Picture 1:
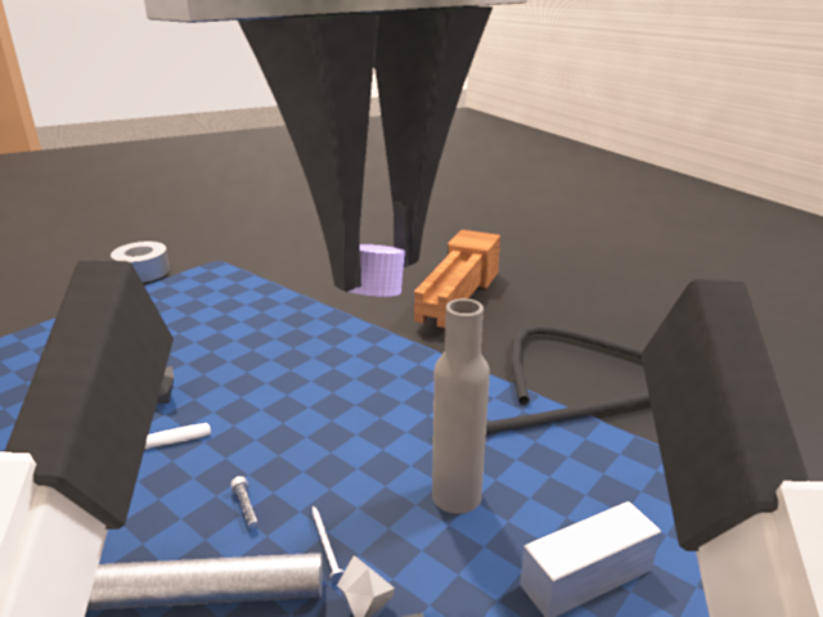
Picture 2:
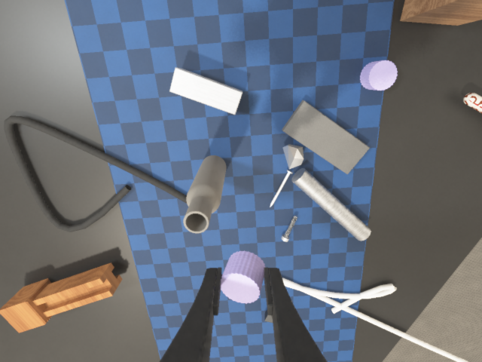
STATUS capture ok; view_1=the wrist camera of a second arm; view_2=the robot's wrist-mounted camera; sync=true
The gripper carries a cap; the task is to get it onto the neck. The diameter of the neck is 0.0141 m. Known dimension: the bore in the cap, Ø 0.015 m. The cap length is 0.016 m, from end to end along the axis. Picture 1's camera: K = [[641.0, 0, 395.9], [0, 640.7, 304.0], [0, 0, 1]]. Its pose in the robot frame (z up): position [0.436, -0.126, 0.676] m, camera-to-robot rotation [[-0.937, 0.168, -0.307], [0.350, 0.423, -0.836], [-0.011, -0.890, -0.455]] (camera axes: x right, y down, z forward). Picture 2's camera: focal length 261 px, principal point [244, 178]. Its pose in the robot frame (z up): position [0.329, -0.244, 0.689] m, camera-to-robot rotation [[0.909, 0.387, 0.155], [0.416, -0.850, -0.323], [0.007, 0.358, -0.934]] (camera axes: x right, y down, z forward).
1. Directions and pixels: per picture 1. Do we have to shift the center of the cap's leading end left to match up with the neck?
no
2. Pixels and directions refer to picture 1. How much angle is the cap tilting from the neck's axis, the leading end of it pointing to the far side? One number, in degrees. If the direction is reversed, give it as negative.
-15
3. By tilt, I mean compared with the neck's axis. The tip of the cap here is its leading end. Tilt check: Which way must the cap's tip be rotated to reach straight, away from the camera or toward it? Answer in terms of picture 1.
The tip must be rotated 15° away from the camera.
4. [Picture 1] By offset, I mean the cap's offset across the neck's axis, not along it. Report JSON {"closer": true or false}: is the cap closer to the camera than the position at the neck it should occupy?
{"closer": true}
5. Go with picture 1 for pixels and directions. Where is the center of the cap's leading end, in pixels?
[372, 290]
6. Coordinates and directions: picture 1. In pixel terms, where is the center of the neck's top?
[464, 306]
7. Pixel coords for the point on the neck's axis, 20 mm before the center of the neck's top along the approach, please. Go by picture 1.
[466, 258]
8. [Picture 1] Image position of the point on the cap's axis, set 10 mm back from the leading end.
[374, 263]
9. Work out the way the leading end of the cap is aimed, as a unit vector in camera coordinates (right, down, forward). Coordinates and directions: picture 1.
[-0.09, 0.97, 0.21]
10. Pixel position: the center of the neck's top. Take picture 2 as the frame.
[196, 222]
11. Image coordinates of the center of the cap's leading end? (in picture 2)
[246, 265]
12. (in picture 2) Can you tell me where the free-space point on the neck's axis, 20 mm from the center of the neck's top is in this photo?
[189, 244]
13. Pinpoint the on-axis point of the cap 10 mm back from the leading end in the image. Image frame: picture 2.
[242, 280]
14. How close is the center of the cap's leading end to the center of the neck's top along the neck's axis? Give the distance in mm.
10 mm
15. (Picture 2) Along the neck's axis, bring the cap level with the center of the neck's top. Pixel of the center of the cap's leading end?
[246, 254]
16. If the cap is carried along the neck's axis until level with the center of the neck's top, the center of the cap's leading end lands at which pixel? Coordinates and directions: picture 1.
[373, 313]
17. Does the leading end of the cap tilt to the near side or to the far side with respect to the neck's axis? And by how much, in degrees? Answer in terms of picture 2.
9° to the near side
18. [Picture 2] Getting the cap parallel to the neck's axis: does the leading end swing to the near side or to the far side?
far side
